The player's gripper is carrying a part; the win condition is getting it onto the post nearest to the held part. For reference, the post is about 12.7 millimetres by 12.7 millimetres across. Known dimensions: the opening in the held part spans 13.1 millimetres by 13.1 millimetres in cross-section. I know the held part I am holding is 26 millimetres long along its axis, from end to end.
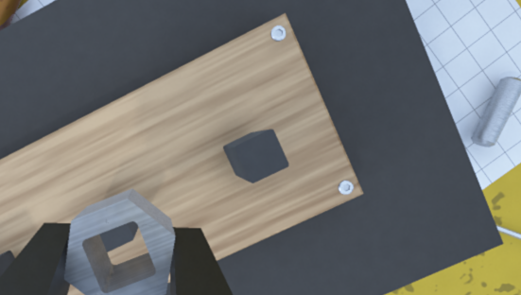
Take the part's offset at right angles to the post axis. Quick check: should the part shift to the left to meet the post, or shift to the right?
It should shift to the left.
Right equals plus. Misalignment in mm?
7.6 mm
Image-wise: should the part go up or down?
Down
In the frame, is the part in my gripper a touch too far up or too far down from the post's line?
up
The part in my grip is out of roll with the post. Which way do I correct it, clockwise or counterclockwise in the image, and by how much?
Counterclockwise, by 4°.
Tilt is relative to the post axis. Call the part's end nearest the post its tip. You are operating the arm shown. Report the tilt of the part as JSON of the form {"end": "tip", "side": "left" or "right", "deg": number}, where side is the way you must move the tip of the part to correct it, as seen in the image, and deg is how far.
{"end": "tip", "side": "right", "deg": 2}
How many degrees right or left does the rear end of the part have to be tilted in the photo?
2° left.
